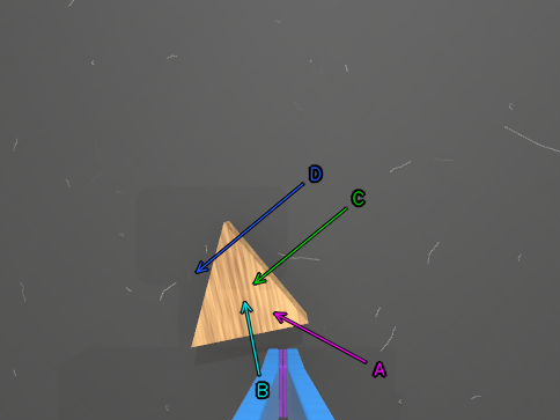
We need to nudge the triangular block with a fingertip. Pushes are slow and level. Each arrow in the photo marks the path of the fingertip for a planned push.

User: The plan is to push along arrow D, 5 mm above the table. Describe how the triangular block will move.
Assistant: It slides, and turns counterclockwise by about 60° (seen from above).
